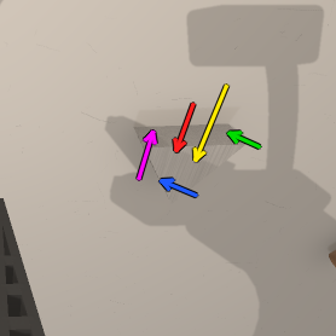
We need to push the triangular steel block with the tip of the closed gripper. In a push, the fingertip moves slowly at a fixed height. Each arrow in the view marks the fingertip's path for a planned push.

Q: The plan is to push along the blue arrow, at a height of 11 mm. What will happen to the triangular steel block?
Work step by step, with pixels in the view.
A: The push goes from (195, 195) to (161, 180).
In the view, it goes mostly left.
The center of mass is at (179, 156).
The push's line passes below the center of mass.
Pushing left, below the center of mass, turns it clockwise.
Answer: It slides, and turns clockwise by about 25° (seen from above).
